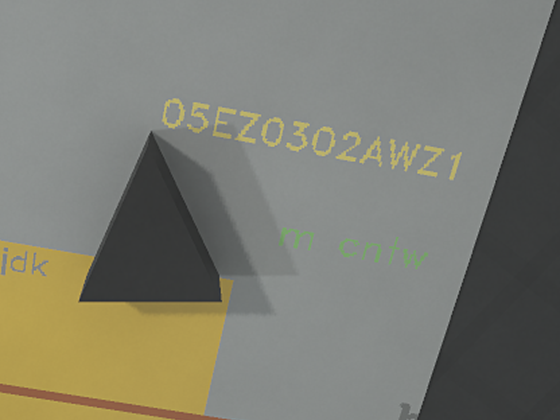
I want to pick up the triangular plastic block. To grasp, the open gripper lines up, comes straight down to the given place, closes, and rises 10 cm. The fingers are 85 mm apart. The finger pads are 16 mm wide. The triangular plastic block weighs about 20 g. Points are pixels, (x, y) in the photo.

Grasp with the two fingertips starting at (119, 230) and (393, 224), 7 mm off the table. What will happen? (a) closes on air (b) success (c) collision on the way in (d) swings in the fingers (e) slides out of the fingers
c
